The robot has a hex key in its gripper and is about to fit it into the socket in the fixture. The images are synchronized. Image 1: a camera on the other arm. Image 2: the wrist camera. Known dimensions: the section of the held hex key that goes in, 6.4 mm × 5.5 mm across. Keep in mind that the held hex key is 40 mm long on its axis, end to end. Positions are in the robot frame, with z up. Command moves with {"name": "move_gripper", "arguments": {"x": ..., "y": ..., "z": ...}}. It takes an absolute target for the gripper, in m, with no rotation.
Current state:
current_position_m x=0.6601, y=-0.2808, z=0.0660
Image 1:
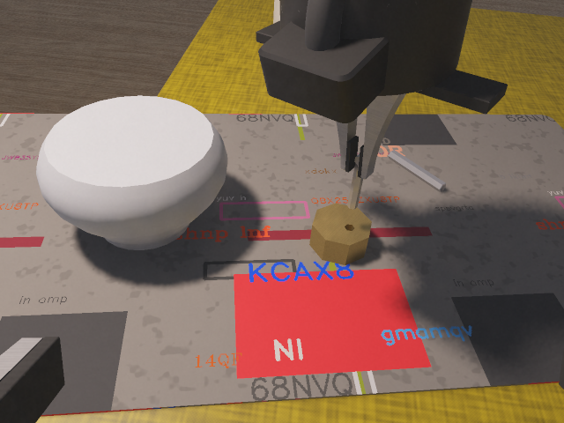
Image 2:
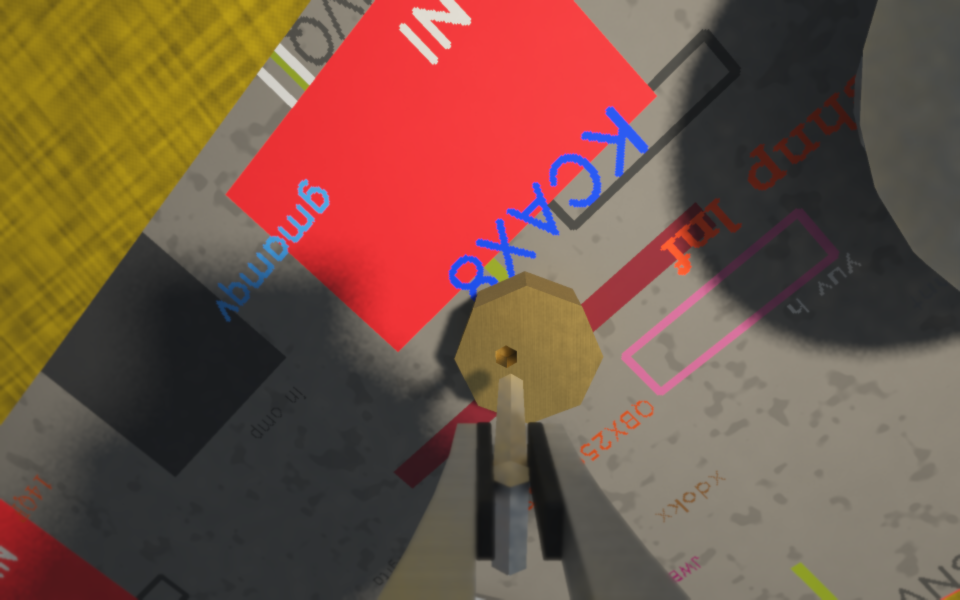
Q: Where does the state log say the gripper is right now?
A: x=0.6601, y=-0.2808, z=0.0660
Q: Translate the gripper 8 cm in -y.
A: {"name": "move_gripper", "arguments": {"x": 0.6601, "y": -0.3608, "z": 0.0660}}
